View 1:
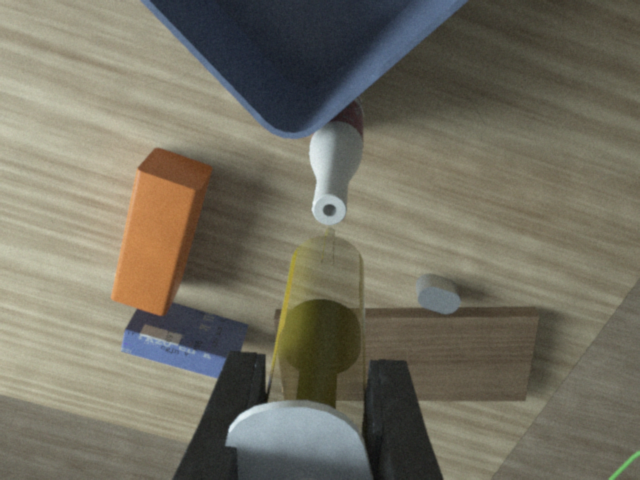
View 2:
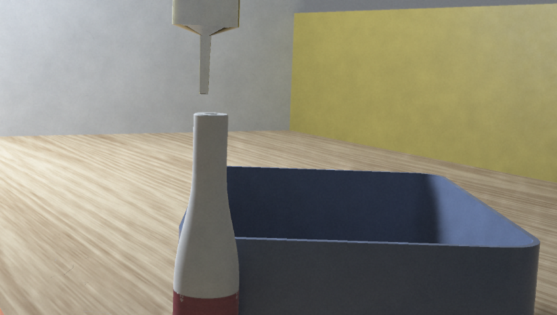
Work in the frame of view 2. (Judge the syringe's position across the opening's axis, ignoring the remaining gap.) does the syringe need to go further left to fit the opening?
no
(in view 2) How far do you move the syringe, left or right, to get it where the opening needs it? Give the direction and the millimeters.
3 mm right
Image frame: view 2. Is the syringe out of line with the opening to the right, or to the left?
left
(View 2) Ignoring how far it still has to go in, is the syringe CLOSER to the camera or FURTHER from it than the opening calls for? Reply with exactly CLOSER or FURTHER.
CLOSER
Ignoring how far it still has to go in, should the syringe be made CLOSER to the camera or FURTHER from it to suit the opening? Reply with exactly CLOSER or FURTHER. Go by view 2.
FURTHER
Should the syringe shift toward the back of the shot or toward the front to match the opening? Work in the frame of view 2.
Toward the back
